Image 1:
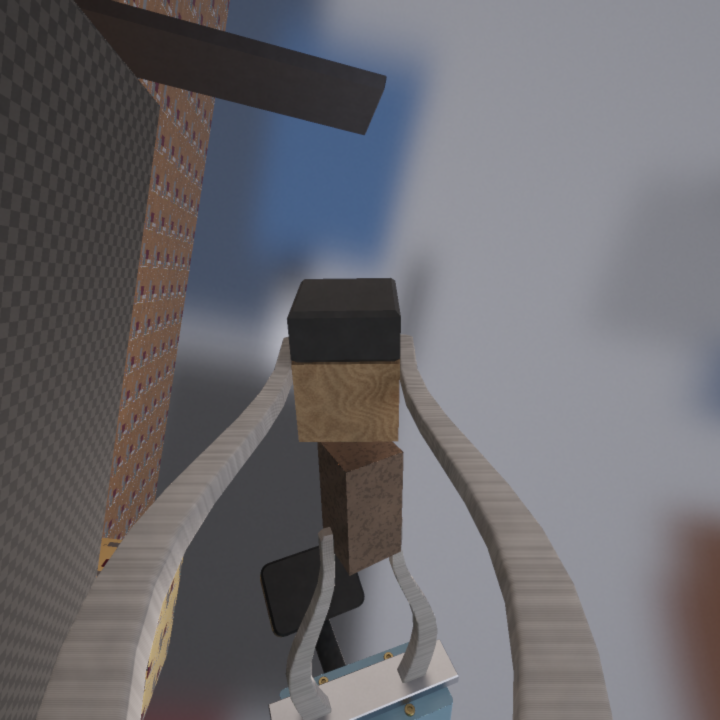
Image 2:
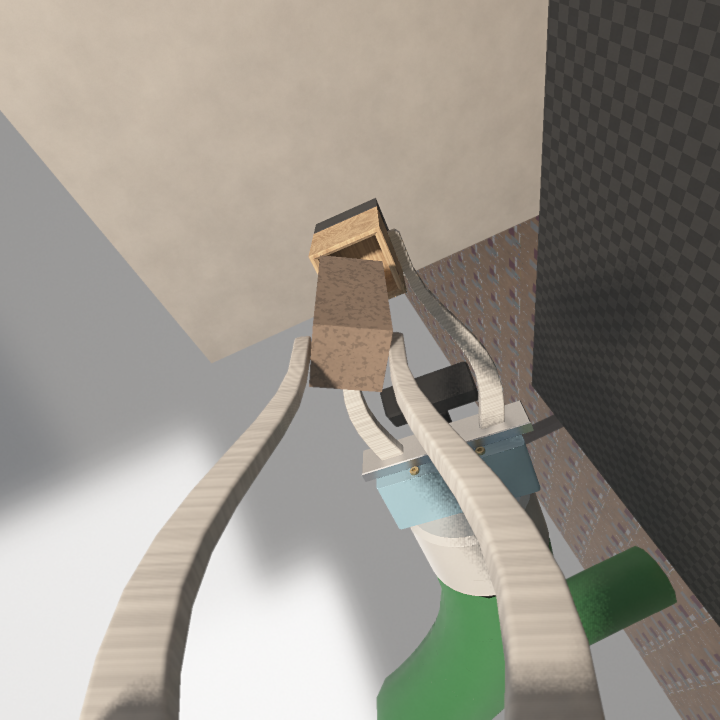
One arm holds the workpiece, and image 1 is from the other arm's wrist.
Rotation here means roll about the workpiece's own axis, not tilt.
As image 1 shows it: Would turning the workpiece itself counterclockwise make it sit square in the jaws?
No
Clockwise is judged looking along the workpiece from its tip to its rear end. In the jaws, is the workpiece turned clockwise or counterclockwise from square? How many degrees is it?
10° counterclockwise
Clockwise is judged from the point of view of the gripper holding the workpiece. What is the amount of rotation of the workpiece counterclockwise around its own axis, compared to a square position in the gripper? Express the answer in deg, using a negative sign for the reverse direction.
-10
